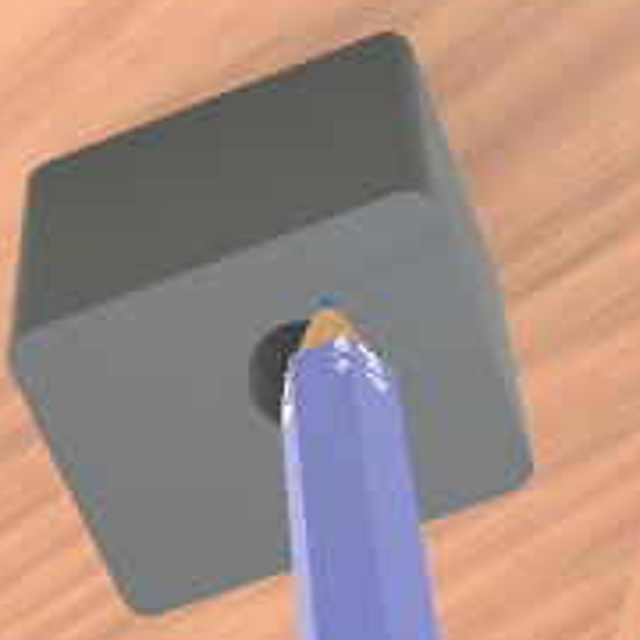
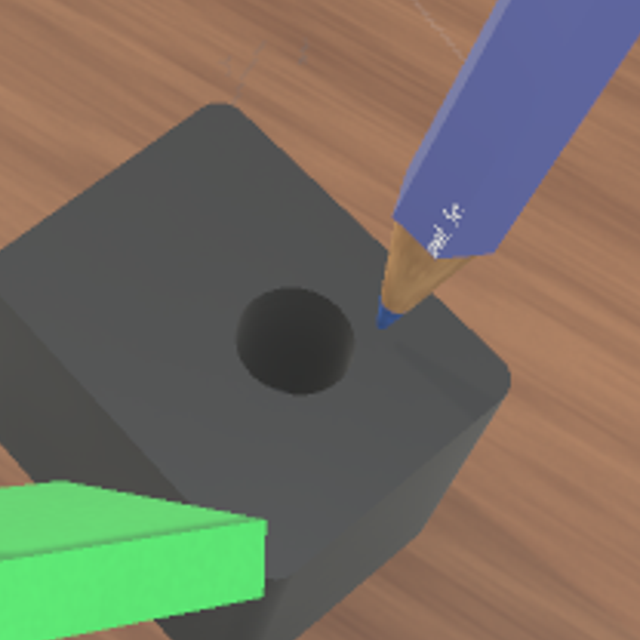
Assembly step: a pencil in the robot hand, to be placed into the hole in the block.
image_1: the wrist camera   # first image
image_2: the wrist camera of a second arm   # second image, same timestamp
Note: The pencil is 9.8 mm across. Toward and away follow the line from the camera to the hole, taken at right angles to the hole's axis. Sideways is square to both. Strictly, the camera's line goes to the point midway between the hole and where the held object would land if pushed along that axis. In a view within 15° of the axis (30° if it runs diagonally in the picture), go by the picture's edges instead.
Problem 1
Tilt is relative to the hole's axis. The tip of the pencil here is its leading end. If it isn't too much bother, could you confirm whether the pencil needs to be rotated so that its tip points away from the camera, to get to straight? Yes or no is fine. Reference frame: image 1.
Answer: No

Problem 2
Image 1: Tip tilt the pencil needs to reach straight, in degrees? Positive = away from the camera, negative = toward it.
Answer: -5°

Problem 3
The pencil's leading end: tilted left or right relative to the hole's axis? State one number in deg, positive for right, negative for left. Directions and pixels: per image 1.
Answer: -1

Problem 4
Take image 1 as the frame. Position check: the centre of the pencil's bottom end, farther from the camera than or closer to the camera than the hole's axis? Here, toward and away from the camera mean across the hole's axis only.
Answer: Closer

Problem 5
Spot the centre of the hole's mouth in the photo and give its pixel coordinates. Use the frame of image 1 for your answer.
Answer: (308, 376)

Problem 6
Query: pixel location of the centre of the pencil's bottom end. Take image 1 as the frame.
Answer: (325, 303)

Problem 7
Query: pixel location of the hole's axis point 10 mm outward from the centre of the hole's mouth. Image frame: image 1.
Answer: (311, 429)

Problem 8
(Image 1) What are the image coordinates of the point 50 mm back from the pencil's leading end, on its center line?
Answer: (356, 548)

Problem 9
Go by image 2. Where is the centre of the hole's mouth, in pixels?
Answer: (295, 340)

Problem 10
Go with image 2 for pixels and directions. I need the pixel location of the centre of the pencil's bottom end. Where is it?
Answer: (381, 324)

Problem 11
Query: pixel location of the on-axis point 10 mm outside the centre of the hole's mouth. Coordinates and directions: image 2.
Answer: (312, 289)

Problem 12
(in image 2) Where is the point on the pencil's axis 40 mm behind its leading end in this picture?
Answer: (538, 62)

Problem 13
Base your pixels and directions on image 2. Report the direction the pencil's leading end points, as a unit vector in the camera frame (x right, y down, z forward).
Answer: [-0.09, 0.49, 0.87]

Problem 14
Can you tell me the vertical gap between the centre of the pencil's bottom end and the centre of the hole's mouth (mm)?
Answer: 1 mm

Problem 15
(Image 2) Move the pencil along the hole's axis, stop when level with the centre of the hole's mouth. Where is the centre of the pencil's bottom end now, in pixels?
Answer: (378, 331)

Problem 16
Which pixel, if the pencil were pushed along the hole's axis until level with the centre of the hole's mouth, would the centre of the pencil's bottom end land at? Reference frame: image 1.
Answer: (325, 296)
